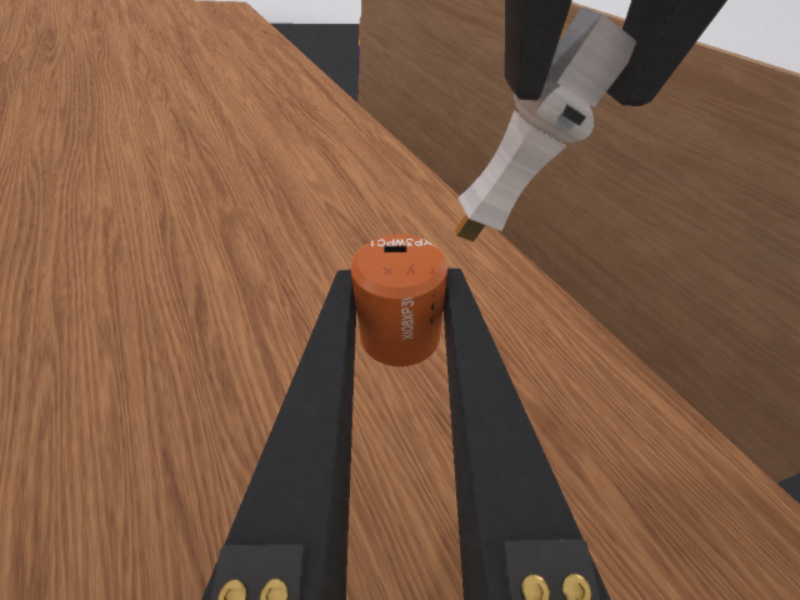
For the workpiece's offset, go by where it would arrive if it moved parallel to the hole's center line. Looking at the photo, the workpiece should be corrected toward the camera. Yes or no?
No
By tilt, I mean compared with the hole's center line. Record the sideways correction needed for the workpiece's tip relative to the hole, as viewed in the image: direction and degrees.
Right, 27°
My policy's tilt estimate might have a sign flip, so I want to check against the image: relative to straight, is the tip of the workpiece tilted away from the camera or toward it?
The tip is tilted toward the camera.
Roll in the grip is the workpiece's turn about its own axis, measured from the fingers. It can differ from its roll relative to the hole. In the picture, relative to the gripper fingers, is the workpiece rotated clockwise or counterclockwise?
It's rotated counterclockwise.
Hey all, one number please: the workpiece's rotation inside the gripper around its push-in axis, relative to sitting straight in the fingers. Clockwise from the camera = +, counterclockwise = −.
-10°
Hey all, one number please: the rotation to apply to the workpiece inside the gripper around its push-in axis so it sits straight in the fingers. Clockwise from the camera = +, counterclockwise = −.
10°
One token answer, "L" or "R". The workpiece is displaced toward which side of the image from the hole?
R
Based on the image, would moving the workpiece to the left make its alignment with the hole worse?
No
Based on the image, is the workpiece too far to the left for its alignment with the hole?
No
